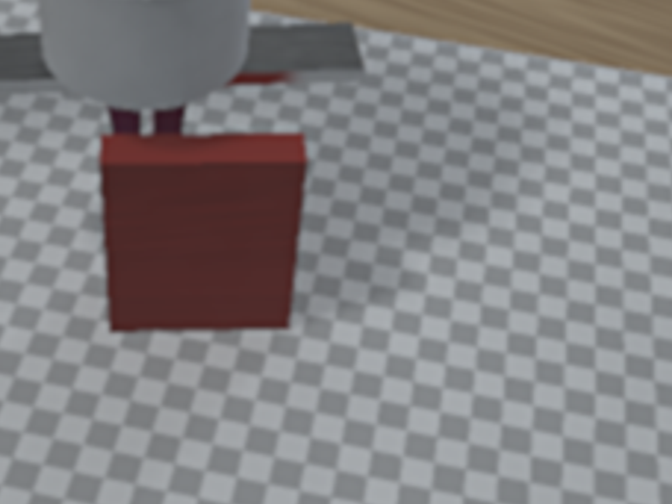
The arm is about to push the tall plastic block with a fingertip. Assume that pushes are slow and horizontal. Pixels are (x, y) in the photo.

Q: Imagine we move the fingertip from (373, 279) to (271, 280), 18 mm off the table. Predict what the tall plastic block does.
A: It slides along with almost no turn.

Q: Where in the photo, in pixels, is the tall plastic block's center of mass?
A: (201, 238)

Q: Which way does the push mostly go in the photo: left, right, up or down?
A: left
